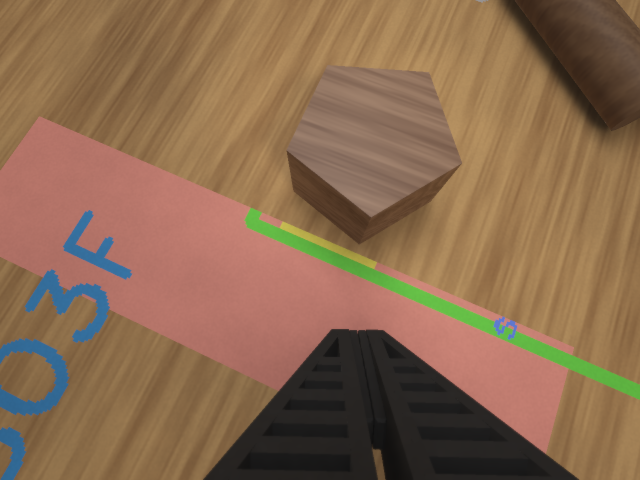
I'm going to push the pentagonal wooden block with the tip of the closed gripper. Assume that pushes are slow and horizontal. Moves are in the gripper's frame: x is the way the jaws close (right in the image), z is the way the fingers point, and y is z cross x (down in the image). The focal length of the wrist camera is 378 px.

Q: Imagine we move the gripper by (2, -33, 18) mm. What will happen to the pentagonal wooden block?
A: It slides along with almost no turn.
